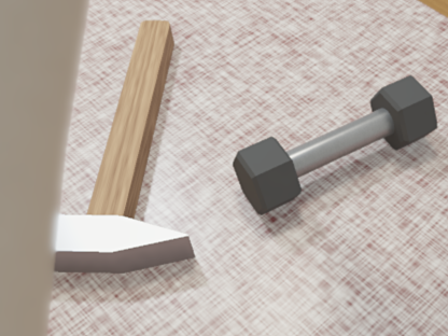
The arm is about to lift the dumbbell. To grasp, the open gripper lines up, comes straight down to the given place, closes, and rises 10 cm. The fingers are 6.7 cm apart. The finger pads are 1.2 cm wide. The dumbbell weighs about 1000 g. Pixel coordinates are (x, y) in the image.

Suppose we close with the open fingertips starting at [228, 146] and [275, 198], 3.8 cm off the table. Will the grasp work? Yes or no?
No
